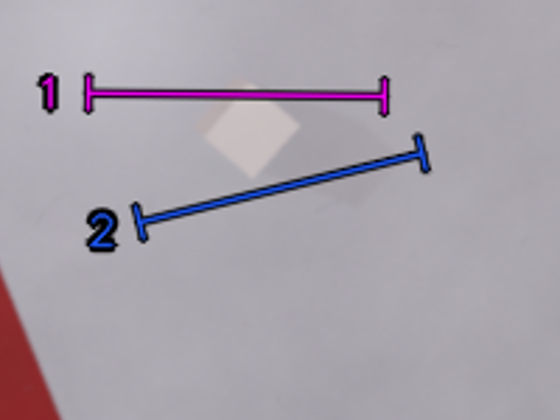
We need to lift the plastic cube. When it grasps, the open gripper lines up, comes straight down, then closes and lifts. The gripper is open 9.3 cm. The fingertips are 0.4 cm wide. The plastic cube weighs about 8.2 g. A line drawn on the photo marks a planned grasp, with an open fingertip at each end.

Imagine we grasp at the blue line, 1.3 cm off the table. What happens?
The fingers miss it, and close on air.
